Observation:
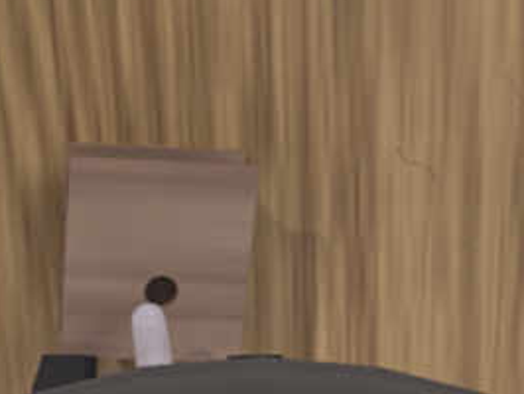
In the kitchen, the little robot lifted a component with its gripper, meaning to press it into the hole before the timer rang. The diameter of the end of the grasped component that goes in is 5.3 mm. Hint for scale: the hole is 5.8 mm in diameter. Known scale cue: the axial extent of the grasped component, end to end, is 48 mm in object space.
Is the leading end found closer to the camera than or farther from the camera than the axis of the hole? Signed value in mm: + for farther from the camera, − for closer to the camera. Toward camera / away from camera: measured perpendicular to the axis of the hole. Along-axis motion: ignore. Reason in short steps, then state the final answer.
Leading end at [148, 319], hole at [161, 292]
Gap along the axis ≈ 8.4 mm
Pushed straight in, it lands at [143, 301]
Its miss has a component of 3.8 px farther from the camera
Scale that way ≈ 5.58 px/mm
Offset = 3.8 / 5.58 = 0.7 mm
=> 0.7
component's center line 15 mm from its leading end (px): [153, 354]
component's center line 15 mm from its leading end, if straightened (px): [158, 354]
